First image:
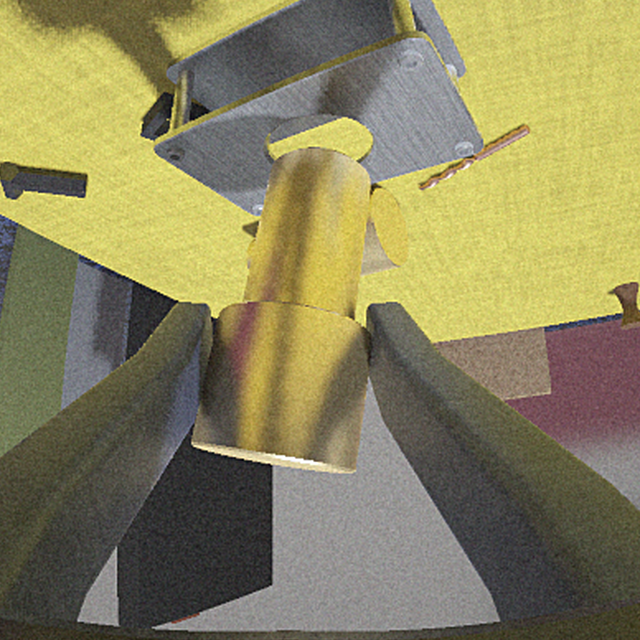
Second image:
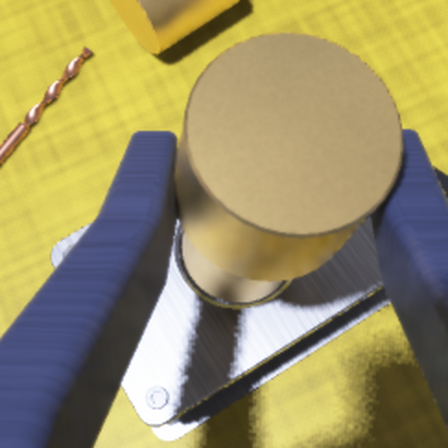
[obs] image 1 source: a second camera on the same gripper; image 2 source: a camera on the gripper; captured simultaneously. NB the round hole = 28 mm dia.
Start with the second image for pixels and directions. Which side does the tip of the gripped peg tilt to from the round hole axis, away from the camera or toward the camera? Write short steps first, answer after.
Tip at (236,249)
50 mm back along its center line: (274,172)
If it were straight, that would be at (225,159)
The difference has a component of 17.7 px toward the camera
At about 5.46 px/mm, that's 17.7 / 5.46 = 3.2 mm
Its rear end leans asin(3.2 / 50) = 4° that way, so its tip points away from the camera
Final answer: away

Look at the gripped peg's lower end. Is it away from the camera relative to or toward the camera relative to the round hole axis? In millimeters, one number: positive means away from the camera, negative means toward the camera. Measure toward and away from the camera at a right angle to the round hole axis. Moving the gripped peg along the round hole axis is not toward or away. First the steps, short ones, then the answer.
The second image: tip at (236,249), round hole at (237,245)
The first image: tip at (321,172), round hole at (320,149)
Let g be the gap along the axis, d the offset away from the second image's camera, and s the offset to the right in the second image
s ≈ -0.4 mm
In the second image it looks -0.8 mm out along the axis: 0.31 g + 0.95 d = -0.8
In the first image it looks 5.7 mm out along the axis: 0.83 g + 0.56 d + 0.03 s = 5.7
Solving: g = 9.6 mm, d = -4.0 mm
Final answer: -4.0

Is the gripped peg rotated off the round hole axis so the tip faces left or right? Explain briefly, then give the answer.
Tip at (236,249)
50 mm back along its center line: (274,172)
If it were straight, that would be at (225,159)
The difference has a component of 46.8 px right
At about 5.94 px/mm, that's 46.8 / 5.94 = 7.9 mm
Its rear end leans asin(7.9 / 50) = 9° that way, so its tip points left
Final answer: left
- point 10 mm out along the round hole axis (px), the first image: (321,182)
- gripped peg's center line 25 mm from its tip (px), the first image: (306,264)
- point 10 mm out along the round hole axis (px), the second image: (236,231)
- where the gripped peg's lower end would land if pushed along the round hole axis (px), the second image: (238,262)
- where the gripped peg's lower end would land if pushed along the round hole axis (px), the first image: (320,140)
